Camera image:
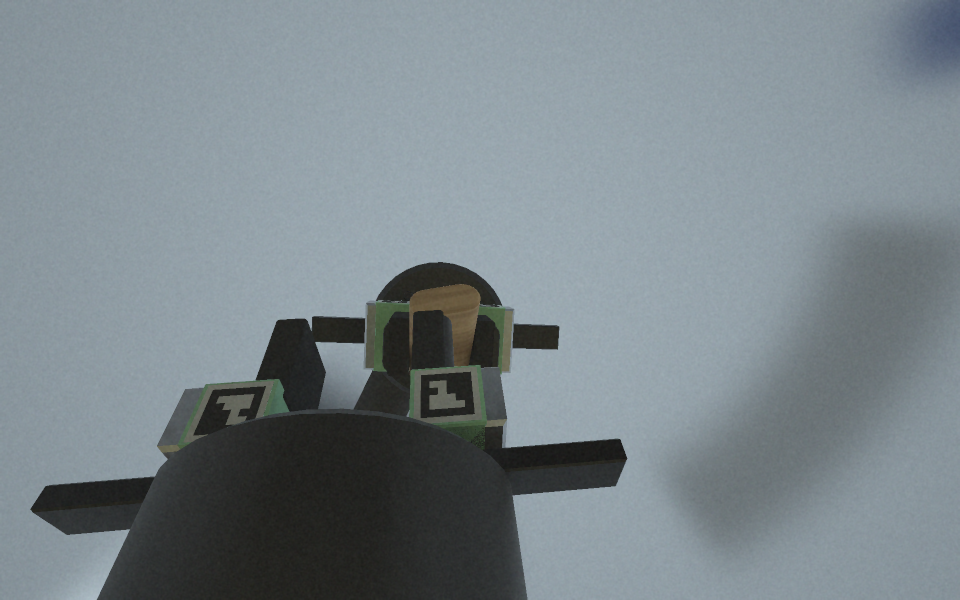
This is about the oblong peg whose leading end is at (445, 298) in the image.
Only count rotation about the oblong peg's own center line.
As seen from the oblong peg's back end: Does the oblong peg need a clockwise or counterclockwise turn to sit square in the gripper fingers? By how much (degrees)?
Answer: counterclockwise, 16 degrees
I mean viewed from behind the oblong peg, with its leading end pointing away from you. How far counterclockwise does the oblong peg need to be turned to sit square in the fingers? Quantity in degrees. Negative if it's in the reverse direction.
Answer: 16
